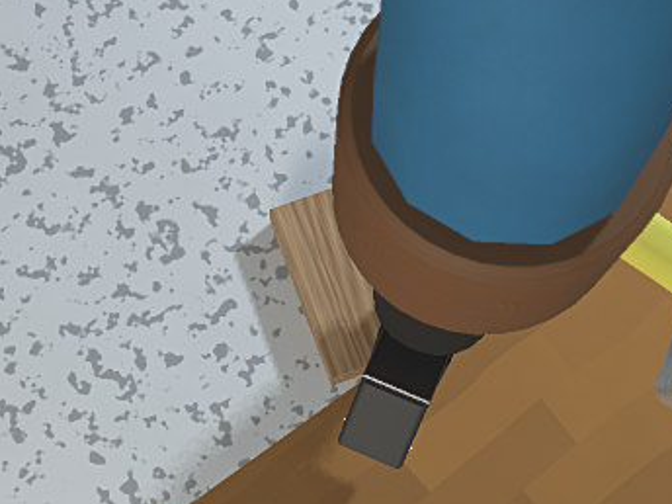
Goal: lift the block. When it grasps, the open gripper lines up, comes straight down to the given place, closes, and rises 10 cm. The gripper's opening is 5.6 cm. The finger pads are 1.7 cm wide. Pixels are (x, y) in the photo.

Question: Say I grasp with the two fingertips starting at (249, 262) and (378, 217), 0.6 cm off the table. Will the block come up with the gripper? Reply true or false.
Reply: true
